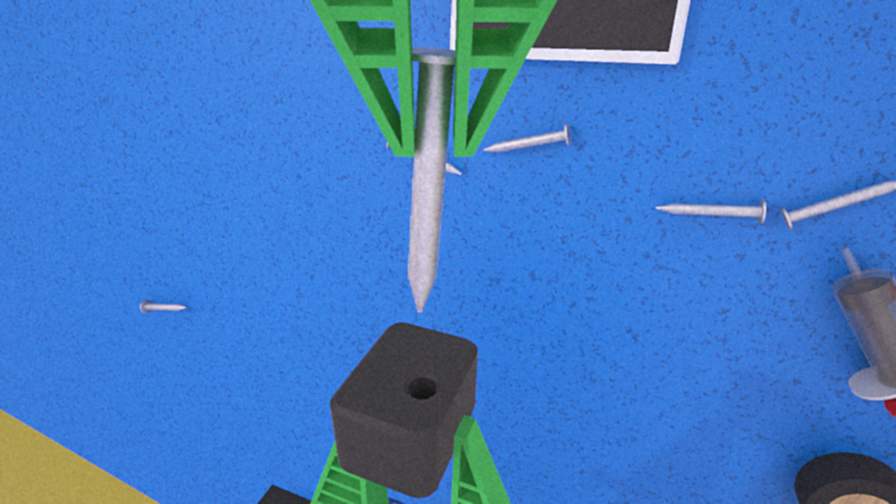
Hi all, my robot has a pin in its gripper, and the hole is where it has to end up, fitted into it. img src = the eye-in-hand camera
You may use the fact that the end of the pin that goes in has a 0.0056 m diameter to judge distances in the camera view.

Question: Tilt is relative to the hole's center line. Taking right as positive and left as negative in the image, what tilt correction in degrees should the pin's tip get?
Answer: 4°

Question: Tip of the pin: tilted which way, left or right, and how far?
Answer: 4° to the left

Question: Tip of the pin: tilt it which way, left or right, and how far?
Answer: 4° to the right

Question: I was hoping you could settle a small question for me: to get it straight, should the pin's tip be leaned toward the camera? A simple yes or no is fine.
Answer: No

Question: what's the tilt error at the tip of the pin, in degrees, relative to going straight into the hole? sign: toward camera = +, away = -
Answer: +3°

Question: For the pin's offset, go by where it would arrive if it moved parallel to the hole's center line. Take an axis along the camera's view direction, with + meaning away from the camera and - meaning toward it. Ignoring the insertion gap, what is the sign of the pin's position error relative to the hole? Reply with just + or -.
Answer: -
